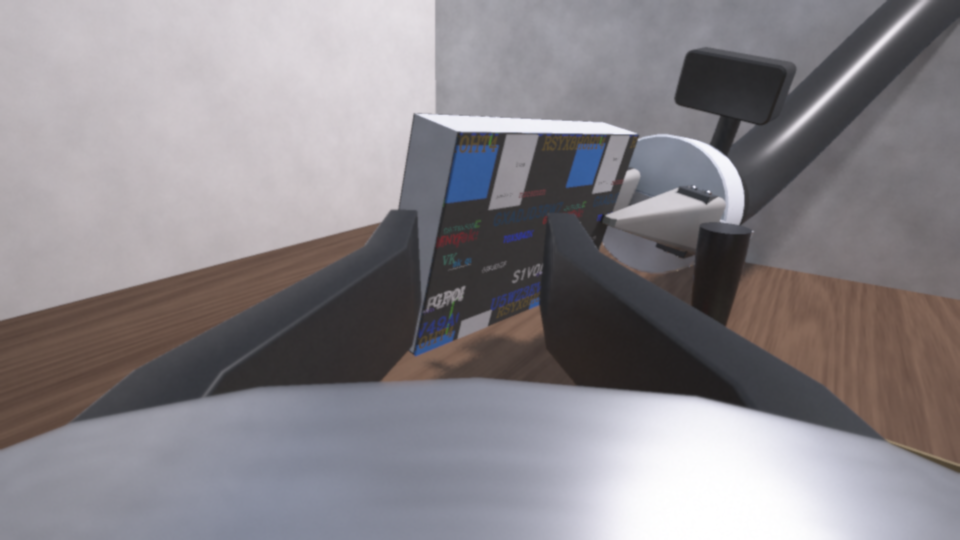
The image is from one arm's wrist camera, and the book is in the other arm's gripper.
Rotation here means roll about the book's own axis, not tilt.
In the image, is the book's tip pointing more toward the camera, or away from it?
toward
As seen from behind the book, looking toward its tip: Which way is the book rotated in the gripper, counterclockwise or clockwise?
counterclockwise
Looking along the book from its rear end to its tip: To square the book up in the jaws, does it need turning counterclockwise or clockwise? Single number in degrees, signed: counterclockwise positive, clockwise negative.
-1.6
